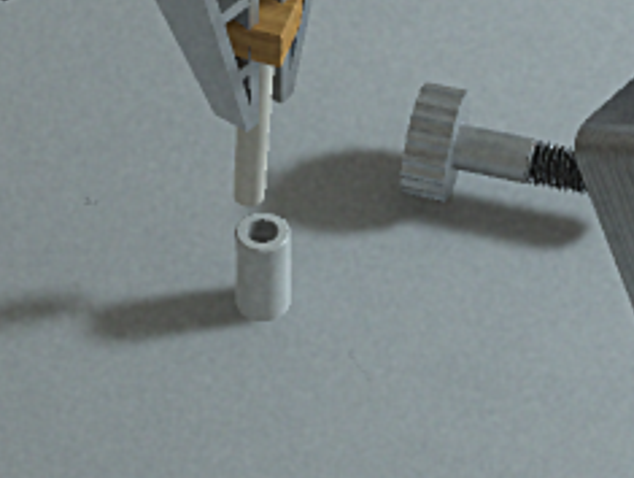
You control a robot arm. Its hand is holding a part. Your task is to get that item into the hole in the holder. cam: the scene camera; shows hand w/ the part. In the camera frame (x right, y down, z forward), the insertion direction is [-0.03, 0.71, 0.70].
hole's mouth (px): (262, 231)
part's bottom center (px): (248, 194)
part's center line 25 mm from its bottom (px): (254, 107)
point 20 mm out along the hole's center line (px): (261, 156)
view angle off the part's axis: 40°
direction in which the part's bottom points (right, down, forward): [-0.08, 0.64, 0.76]
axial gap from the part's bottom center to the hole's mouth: 4.0 mm
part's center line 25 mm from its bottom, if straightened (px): (247, 98)
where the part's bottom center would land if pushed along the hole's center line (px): (249, 208)

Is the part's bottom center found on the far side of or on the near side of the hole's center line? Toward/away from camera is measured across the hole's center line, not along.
far side

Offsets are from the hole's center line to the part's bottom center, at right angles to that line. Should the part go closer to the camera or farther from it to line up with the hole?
Closer

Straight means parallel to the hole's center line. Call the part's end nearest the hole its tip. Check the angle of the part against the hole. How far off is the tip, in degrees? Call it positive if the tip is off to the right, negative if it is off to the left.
-3°

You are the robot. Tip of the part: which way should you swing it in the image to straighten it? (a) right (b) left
a

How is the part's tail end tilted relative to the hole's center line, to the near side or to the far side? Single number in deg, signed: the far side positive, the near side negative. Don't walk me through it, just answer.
-5
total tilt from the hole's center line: 6°
